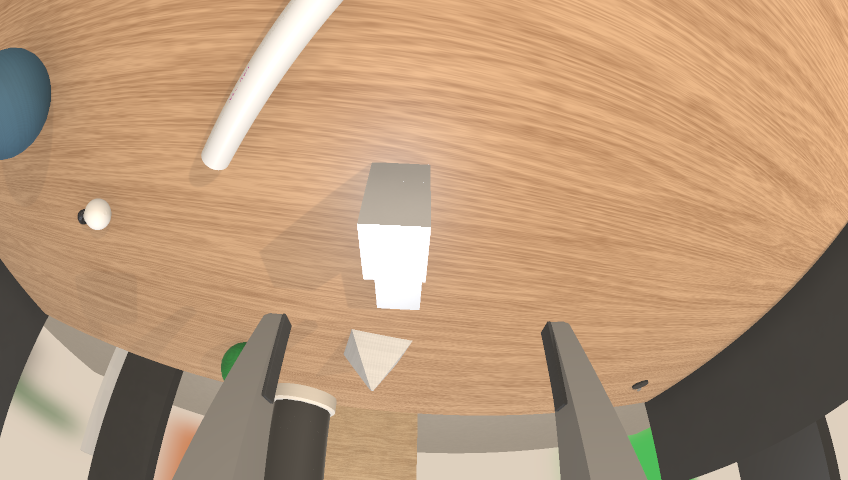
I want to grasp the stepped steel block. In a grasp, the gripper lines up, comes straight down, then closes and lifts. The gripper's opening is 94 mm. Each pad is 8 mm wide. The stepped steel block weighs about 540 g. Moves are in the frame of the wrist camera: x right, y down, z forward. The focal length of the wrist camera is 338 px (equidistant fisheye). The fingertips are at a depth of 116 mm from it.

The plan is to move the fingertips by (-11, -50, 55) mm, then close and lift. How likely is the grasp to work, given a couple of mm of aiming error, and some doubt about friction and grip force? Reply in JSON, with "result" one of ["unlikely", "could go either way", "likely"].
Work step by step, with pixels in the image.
Open fingertips: (309, 200) and (489, 205)
Their height above the table: 2 mm
Way in: clear.
The fingers overlap it by 42 mm from their tips.
Width at the pads: 28 mm
Once gripped, the pads press on it head-on.
Weight: about 540 g
Center of mass: (398, 242), 15 mm horizontally from the middle of where it's gripped
The pads can hold that.
Answer: {"result": "likely"}

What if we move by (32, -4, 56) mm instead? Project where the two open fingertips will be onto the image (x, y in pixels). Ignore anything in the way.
(390, 289) and (564, 291)

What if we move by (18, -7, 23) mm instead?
(347, 293) and (563, 297)
